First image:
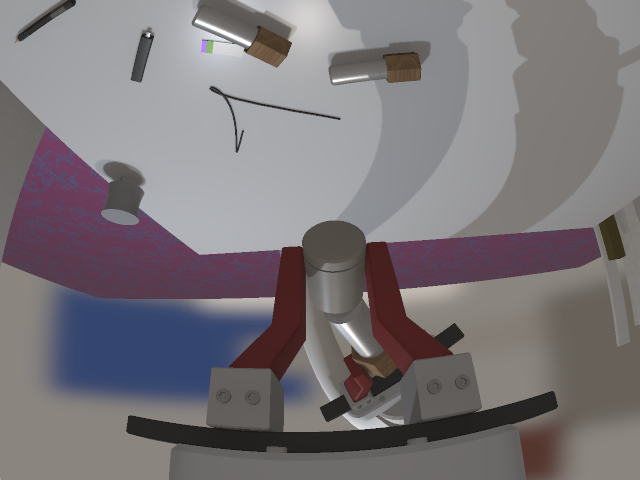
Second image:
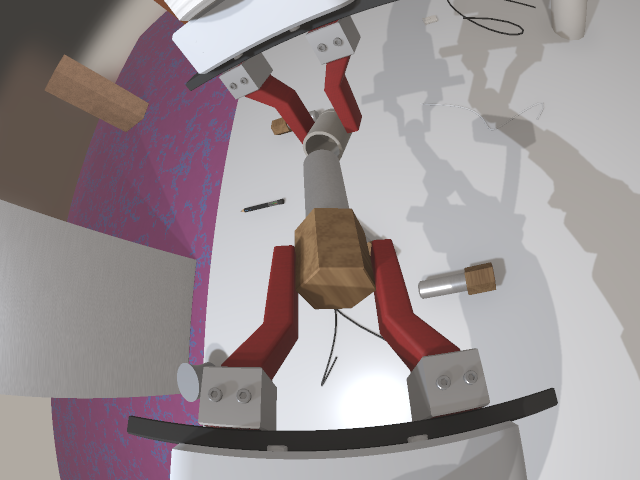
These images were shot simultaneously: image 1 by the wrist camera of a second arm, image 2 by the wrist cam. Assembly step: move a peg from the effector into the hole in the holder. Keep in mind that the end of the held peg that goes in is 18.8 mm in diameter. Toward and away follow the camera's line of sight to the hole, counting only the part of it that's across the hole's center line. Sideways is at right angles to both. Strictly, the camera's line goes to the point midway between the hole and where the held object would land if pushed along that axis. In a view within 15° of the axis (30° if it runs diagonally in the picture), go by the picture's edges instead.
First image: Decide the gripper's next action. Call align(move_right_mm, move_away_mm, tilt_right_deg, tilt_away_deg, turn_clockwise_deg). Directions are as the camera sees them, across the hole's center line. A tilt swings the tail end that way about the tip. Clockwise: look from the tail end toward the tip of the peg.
align(-1.9, -2.2, -20, -6, 0)
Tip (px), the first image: [340, 303]
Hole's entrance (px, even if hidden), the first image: [336, 292]
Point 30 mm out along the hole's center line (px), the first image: [337, 330]
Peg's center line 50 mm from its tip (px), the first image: [371, 343]
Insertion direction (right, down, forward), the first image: [-0.07, -0.75, -0.66]
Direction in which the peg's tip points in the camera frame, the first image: [-0.40, -0.62, -0.68]
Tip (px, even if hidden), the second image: [321, 163]
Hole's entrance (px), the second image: [322, 149]
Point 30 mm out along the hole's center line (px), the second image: [304, 183]
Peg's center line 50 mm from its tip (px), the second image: [329, 231]
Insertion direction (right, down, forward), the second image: [0.29, -0.74, 0.61]
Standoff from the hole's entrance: 10.8 mm
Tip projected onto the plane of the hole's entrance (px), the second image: [326, 152]
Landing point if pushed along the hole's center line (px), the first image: [340, 288]

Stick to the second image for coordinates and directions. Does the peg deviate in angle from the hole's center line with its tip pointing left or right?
Left

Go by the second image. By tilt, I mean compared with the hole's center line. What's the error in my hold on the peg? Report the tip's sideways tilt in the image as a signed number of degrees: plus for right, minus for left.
-17°

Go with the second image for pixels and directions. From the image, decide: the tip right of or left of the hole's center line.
Right

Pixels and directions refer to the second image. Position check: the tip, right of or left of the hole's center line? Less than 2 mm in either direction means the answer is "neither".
Right
